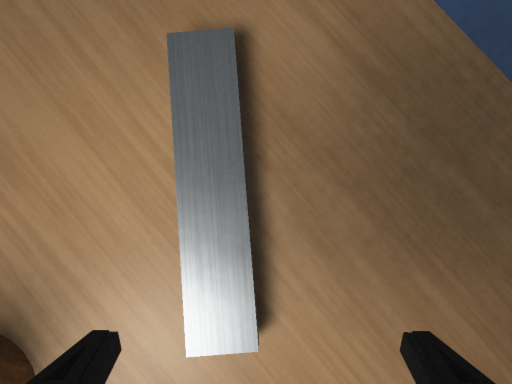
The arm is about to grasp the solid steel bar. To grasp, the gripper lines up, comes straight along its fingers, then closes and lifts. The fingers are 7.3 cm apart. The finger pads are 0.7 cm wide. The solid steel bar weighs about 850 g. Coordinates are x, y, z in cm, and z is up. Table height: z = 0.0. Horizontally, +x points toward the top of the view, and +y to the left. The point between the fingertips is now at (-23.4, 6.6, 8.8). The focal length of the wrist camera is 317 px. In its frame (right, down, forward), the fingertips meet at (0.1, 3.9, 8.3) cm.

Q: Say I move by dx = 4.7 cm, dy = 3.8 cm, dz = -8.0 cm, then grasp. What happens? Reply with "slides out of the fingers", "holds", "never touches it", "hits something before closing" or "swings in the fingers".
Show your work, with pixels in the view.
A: Open fingertips: (118, 188) and (257, 187)
Their height above the table: 0.8 cm
Way in: clear.
The fingers overlap it by 1.5 cm from their tips.
Width at the pads: 3.3 cm
Once gripped, the pads press on it head-on.
Weight: about 850 g
Center of mass: (213, 188)
The pads can hold that.
Answer: holds
